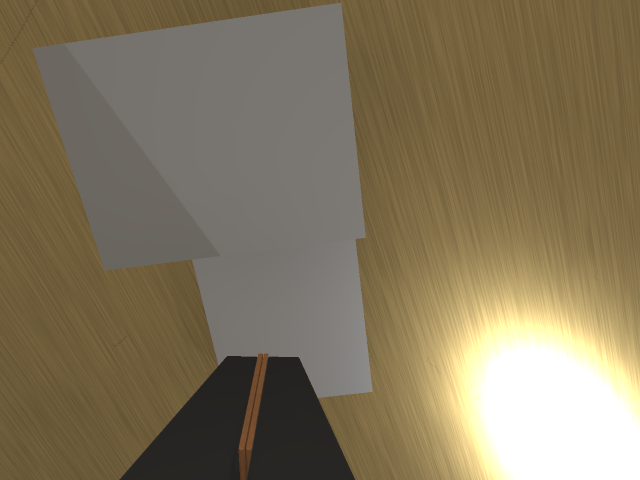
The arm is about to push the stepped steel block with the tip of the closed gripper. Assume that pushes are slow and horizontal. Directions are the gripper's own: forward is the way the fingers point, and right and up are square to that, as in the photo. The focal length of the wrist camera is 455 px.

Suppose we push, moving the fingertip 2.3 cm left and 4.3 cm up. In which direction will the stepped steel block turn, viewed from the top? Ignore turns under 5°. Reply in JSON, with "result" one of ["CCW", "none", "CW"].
{"result": "CW"}

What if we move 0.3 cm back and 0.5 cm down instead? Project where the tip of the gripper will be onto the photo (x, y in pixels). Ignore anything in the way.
(263, 415)

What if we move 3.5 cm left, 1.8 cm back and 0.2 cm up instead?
(46, 447)

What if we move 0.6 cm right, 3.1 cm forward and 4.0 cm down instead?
(297, 429)

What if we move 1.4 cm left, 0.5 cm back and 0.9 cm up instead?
(189, 367)
